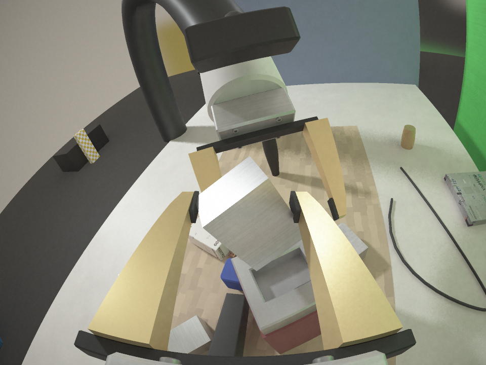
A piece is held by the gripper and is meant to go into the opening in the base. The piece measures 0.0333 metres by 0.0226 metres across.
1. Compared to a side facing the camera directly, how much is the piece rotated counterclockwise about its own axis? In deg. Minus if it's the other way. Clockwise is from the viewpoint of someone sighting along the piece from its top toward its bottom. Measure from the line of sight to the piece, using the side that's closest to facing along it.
-9
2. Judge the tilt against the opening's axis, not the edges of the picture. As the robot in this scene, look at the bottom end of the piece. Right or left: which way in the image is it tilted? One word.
right
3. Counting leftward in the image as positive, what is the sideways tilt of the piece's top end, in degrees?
17°
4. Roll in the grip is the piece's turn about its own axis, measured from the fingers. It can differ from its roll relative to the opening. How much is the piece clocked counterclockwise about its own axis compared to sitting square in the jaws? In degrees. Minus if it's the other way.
21
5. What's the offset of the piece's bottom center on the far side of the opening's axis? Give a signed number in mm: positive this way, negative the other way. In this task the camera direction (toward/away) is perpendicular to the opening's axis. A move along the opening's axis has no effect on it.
9
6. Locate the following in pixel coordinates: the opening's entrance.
(283, 272)
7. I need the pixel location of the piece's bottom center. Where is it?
(273, 239)
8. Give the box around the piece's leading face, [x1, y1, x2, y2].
[243, 210, 307, 271]
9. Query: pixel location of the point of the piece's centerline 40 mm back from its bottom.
(234, 197)
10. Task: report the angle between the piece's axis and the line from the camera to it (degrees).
40°
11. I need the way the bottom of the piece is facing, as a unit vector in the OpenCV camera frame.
[0.52, 0.64, 0.56]
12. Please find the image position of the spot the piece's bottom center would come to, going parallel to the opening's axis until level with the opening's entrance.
(279, 261)
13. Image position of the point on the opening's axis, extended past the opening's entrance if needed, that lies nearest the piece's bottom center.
(278, 252)
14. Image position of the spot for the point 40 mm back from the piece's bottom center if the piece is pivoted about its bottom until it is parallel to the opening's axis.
(259, 188)
